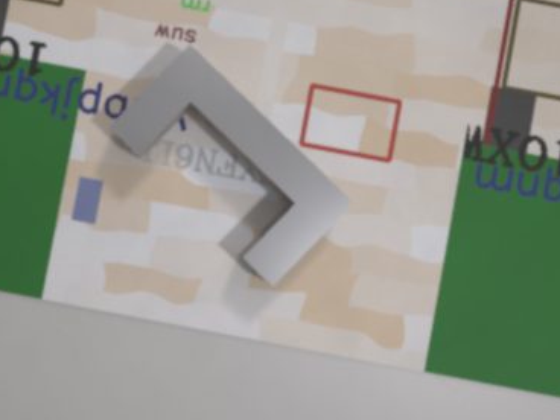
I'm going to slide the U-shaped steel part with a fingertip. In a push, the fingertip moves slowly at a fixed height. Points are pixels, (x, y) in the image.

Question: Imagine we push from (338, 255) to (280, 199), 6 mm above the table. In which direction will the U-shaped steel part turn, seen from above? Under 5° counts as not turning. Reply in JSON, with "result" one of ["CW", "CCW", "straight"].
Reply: {"result": "straight"}
